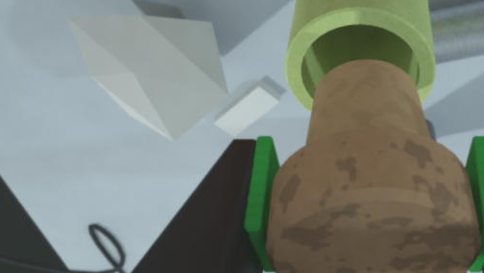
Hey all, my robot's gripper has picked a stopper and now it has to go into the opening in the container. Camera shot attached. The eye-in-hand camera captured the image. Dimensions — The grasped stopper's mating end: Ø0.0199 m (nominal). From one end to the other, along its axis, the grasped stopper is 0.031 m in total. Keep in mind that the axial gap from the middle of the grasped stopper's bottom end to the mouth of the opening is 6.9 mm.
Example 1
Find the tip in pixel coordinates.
(366, 101)
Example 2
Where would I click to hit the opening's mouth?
(360, 75)
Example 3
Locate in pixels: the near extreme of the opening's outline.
(361, 24)
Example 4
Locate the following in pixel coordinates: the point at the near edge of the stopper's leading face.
(367, 59)
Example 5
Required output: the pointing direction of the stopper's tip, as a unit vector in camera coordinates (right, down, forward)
[-0.04, -0.76, 0.65]
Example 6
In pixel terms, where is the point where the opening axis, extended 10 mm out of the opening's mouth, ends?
(359, 114)
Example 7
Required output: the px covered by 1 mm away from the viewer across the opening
4.5
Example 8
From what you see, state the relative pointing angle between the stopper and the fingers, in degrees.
8°
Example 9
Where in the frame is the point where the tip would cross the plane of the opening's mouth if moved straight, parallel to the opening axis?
(366, 75)
